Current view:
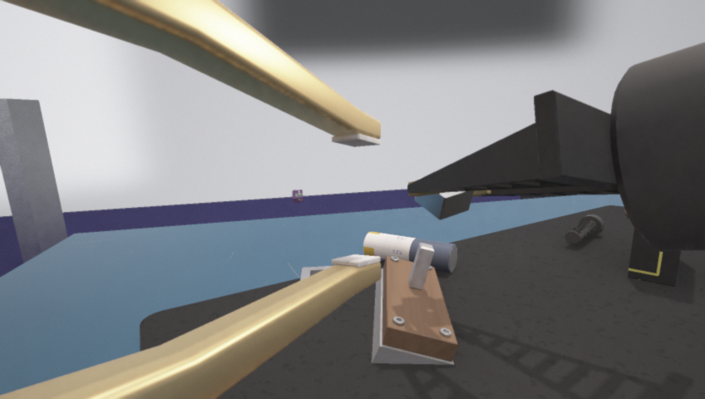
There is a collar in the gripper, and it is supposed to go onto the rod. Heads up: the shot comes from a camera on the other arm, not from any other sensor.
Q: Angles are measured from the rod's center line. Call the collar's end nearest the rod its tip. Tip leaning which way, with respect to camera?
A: Away from the camera.
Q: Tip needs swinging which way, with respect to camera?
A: Toward the camera.
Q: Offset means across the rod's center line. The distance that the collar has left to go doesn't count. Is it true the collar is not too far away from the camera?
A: Yes
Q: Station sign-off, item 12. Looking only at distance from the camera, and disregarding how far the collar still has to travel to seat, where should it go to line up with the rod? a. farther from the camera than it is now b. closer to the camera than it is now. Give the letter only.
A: a
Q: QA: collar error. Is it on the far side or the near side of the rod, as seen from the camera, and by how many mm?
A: Near side, 5 mm
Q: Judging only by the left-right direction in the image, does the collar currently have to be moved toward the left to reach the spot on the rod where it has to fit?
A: Yes
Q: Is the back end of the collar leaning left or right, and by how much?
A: Left, 3°
